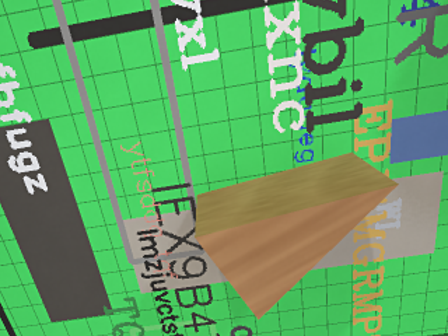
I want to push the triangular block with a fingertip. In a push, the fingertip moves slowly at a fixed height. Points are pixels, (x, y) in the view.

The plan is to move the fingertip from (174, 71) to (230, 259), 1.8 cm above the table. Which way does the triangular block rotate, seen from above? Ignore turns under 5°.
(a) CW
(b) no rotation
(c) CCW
c
